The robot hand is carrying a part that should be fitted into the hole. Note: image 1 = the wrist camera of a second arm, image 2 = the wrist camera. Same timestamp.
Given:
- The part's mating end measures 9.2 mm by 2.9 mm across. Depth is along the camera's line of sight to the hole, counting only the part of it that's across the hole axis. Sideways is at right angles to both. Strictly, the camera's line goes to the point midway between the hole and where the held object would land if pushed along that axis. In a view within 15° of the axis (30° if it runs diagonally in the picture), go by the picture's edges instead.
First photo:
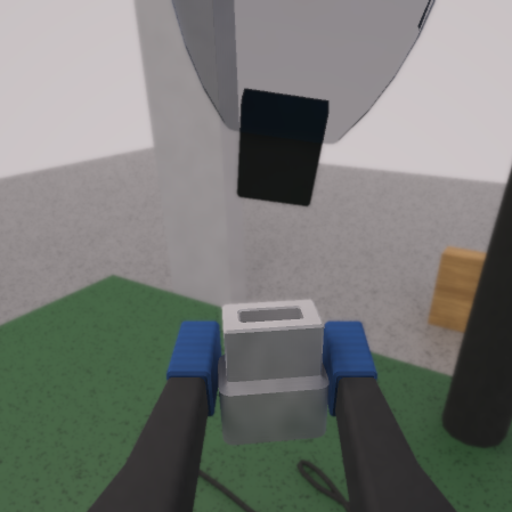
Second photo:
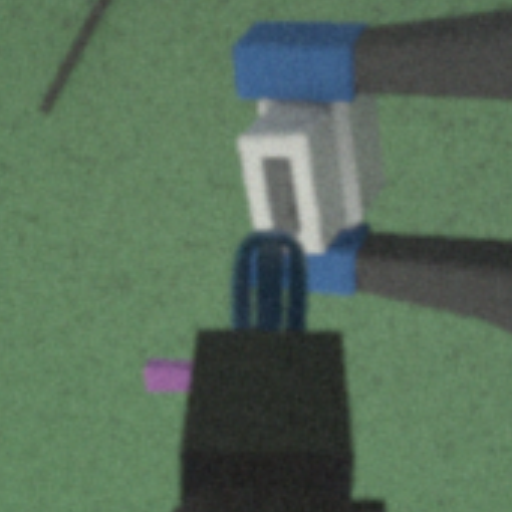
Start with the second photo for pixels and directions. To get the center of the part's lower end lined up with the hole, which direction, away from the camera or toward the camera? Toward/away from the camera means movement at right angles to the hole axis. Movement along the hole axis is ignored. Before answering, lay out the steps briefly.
The second photo: tip at [269, 271], hole at [281, 197]
The first photo: tip at [274, 195], hole at [271, 313]
Let g be the gap along the axis, d the offset away from the second photo's camera, and s the offset to the right in the second photo
s ≈ 4.6 mm
In the second photo it looks 6.8 mm out along the axis: 0.53 g + 0.85 d - 0.02 s = 6.8
In the first photo it looks 14.9 mm out along the axis: 0.88 g + 0.31 d - 0.36 s = 14.9
Solving: g = 20.4 mm, d = -4.6 mm
Final answer: Away
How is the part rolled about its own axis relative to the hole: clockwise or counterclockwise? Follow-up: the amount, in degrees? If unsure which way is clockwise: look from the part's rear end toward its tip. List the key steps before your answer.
Across its tip, its midline runs from [257, 270] to [282, 271]
Matched to the hole, that would run from [257, 273] to [281, 269]
So it's rolled about 10° clockwise
Final answer: 10° clockwise
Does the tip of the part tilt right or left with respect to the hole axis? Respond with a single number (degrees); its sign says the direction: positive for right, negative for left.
-12
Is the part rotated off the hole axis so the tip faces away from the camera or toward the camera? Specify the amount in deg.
19° away
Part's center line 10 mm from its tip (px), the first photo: [284, 116]
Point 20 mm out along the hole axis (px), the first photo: [270, 186]
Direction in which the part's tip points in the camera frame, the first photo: [-0.10, 0.59, 0.80]
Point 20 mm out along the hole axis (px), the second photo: [220, 267]
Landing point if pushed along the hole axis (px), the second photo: [328, 197]
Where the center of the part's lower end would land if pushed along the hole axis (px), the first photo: [274, 334]
